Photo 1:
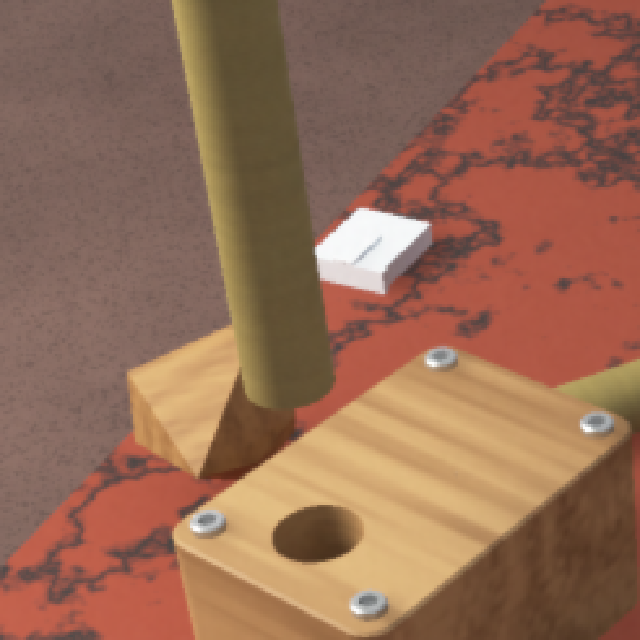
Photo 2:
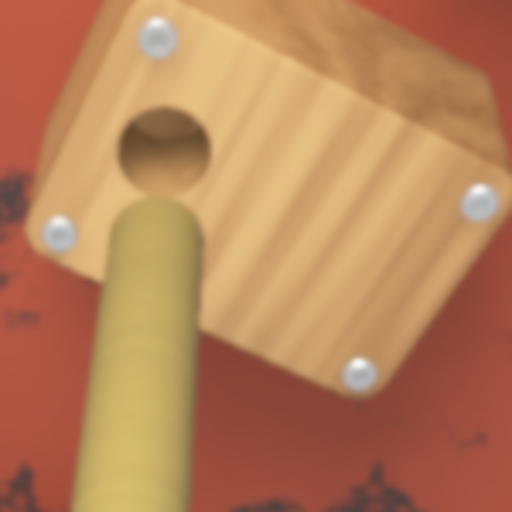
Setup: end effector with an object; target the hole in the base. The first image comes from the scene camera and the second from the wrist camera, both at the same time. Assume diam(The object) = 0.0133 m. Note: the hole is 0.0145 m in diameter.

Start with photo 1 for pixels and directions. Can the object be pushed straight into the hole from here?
Yes. It's lined up and straight, so guide it straight in.
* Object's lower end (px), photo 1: (290, 383)
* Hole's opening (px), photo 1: (318, 533)
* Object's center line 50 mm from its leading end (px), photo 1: (237, 73)
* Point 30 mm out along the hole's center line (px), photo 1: (291, 374)
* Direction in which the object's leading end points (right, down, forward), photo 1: [0.02, 0.78, 0.63]
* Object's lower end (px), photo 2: (156, 241)
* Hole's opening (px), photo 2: (164, 153)
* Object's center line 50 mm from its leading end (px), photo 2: (136, 448)
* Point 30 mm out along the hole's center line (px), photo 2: (156, 250)
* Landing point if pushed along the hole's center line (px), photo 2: (164, 149)
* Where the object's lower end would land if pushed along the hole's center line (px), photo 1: (315, 533)
